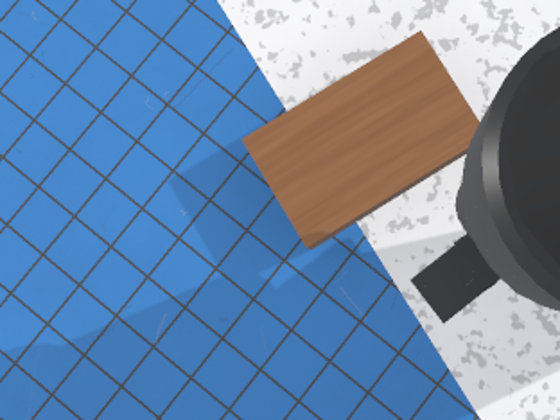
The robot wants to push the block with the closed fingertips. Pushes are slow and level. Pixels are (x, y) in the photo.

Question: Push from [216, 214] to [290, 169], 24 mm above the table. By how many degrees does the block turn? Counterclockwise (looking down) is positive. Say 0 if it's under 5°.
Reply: 0
